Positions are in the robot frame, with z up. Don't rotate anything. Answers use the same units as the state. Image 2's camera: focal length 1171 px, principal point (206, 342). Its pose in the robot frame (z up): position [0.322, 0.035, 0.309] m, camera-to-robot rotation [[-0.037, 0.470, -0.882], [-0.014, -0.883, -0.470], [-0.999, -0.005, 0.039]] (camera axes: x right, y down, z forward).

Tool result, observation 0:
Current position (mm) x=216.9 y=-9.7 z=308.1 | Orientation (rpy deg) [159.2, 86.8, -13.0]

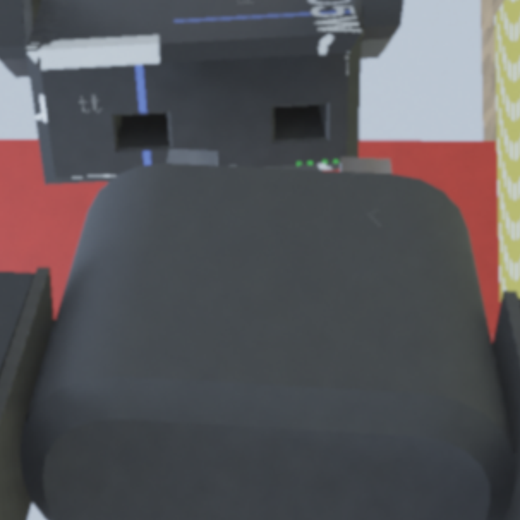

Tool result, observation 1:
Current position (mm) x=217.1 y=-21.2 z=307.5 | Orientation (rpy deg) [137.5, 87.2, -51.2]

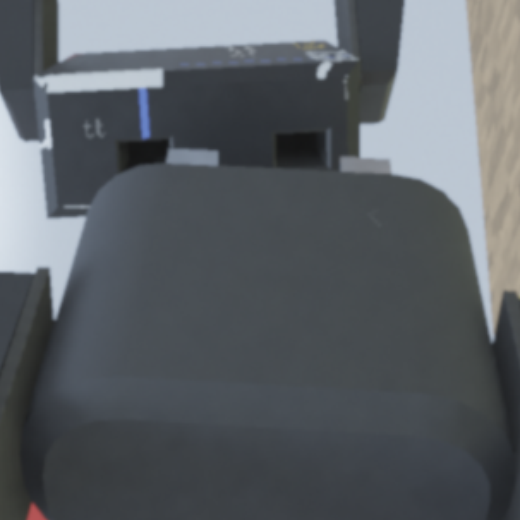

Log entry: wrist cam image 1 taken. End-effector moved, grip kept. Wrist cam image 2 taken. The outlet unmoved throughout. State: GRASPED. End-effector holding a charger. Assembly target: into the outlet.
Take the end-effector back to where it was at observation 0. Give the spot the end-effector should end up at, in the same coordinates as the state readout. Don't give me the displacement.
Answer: x=216.9 y=-9.7 z=308.1
